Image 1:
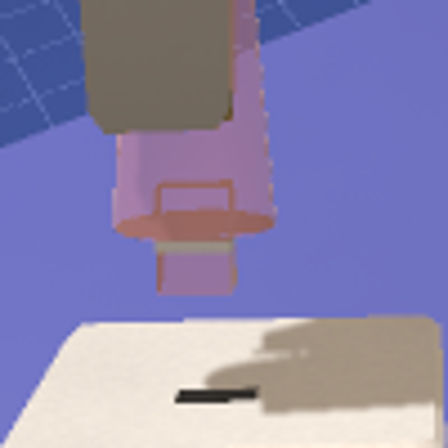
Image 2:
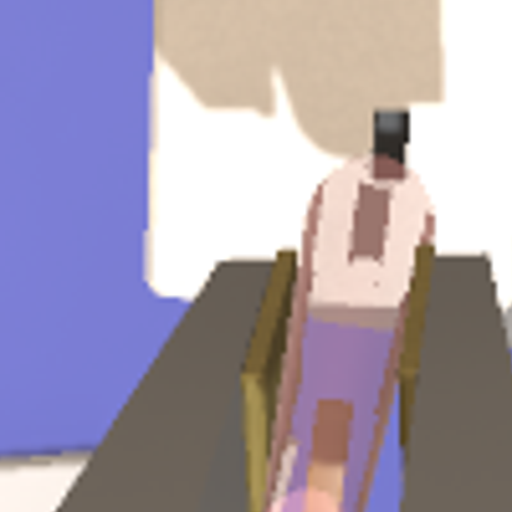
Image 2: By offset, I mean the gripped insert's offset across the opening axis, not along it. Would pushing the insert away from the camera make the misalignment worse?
Yes
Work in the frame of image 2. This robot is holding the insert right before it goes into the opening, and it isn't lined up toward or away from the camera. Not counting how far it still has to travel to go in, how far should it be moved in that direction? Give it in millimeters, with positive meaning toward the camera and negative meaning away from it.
+1.2 mm
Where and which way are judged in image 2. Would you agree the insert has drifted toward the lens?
No
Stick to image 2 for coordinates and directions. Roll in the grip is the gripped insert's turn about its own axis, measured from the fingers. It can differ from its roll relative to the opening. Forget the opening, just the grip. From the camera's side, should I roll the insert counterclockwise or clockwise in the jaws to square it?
counterclockwise
